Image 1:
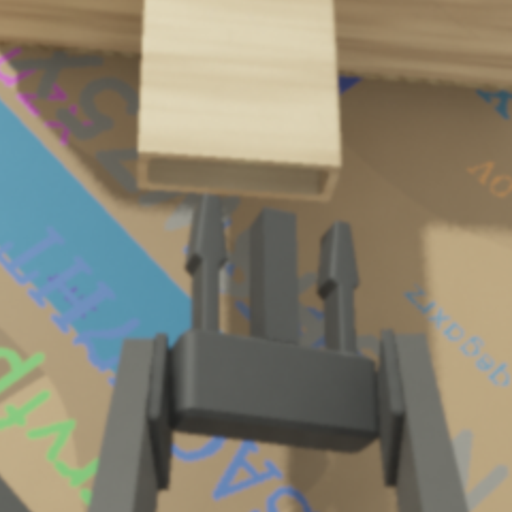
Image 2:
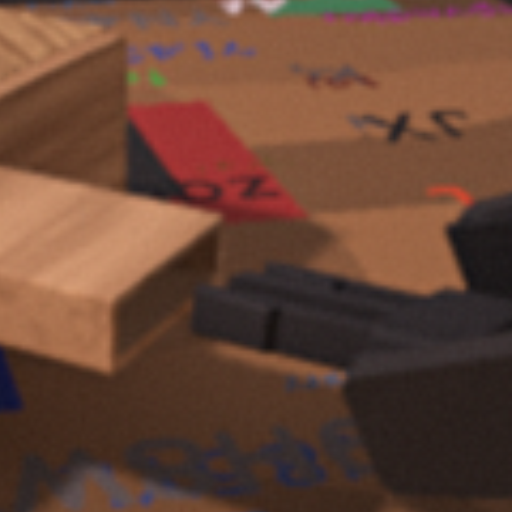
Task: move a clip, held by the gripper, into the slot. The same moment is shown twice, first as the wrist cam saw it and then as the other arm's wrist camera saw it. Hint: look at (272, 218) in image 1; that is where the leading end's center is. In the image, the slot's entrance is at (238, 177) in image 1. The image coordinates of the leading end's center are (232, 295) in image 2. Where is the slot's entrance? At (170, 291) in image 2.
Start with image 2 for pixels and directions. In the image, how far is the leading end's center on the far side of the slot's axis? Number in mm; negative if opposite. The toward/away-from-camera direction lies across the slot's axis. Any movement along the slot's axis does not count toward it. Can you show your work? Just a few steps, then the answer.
Image 2: leading end at (232, 295), slot at (170, 291)
Image 1: leading end at (272, 218), slot at (238, 177)
Let g be the gap along the axis, d the offset away from image 2's camera, and s the offset downward in image 2
s ≈ -1.5 mm
In image 2 it looks 8.8 mm out along the axis: 0.91 g + 0.41 d = 8.8
In image 1 it looks 5.9 mm across the axis (right is positive): 0.83 d - 0.56 s = 5.9
Solving: g = 6.9 mm, d = 6.1 mm
Answer: 6.1
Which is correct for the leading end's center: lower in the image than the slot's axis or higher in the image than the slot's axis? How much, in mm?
higher, 1.5 mm
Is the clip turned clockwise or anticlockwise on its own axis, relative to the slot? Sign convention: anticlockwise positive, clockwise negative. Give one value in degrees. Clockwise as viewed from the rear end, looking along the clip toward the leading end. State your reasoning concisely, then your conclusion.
Across its leading end, its midline runs from (229, 318) to (235, 272)
Matched to the slot, that would run from (231, 317) to (233, 273)
So it's rolled about 14° clockwise
Answer: -14
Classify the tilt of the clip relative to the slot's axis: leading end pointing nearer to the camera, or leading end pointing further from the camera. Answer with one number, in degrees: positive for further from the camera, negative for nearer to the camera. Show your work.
If it were straight, the clip would be seen about 68° from end-on
It's seen about 68° from end-on
Its rear end leans 68 - 68 = 0°
Answer: 0
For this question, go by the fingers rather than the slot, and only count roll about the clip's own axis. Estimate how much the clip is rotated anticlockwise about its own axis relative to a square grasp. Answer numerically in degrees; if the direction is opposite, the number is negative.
-22
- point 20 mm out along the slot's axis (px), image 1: (238, 279)
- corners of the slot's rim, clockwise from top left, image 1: (148, 156), (331, 170), (322, 196), (146, 183)
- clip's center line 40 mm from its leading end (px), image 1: (276, 436)
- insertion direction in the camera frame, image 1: [-0.02, -0.93, 0.37]
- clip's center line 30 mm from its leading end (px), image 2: (433, 342)
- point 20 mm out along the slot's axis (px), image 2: (300, 323)
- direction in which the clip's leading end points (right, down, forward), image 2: [-0.88, -0.21, 0.43]
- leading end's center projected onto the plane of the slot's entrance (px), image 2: (189, 285)
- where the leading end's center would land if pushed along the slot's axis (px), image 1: (271, 184)
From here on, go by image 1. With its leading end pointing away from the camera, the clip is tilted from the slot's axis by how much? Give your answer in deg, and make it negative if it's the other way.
1
